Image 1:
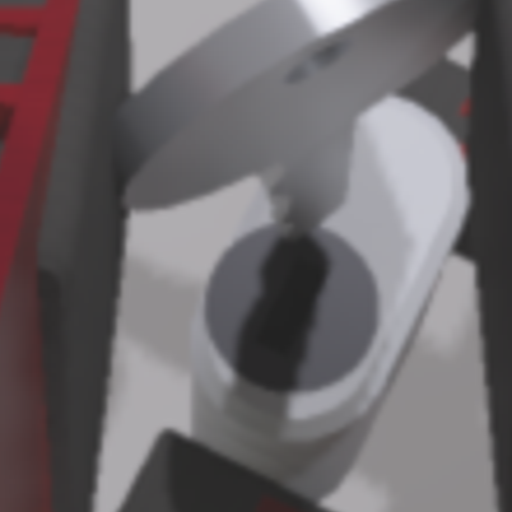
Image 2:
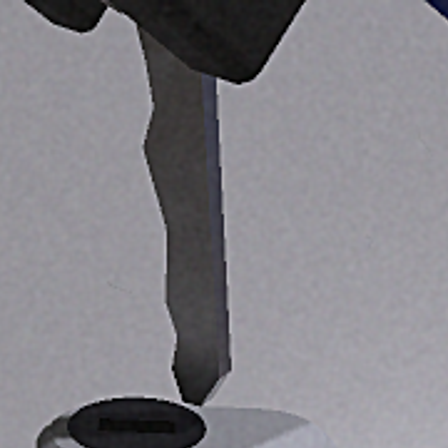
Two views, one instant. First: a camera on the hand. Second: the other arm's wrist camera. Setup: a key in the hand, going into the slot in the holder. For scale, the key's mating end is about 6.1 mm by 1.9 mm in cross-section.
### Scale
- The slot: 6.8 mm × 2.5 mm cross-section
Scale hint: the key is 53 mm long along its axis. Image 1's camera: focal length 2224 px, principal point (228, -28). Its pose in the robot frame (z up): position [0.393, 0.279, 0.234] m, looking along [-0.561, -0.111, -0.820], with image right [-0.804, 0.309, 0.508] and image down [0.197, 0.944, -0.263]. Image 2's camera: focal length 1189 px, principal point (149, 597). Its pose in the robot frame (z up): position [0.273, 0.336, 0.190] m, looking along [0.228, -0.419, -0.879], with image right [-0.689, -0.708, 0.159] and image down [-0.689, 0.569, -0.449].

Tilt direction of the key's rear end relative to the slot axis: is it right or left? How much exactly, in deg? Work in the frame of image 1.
Left, 1 deg
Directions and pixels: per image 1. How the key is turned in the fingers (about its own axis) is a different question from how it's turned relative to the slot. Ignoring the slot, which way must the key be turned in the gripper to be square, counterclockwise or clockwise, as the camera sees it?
It must be turned clockwise in the gripper.
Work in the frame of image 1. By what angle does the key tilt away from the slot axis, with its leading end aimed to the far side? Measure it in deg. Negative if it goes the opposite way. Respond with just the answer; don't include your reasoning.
6
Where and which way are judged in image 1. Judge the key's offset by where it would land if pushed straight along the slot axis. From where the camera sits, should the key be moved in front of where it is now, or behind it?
in front
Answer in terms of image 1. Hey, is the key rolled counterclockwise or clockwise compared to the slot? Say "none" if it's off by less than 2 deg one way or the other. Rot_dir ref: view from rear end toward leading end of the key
Clockwise
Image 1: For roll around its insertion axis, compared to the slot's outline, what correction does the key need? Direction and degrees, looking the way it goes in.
Counterclockwise 33°
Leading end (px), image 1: (300, 220)
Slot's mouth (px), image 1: (292, 306)
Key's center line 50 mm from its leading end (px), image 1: (302, 29)
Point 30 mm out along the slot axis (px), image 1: (314, 175)
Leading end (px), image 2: (197, 400)
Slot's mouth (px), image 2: (136, 426)
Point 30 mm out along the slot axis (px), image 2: (143, 53)
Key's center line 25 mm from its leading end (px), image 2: (176, 98)
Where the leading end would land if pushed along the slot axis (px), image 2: (196, 418)
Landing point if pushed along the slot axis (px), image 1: (299, 228)
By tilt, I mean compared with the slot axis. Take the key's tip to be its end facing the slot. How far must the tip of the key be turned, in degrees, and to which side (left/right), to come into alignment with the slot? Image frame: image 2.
6 degrees, left
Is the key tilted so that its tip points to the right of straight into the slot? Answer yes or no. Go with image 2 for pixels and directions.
yes
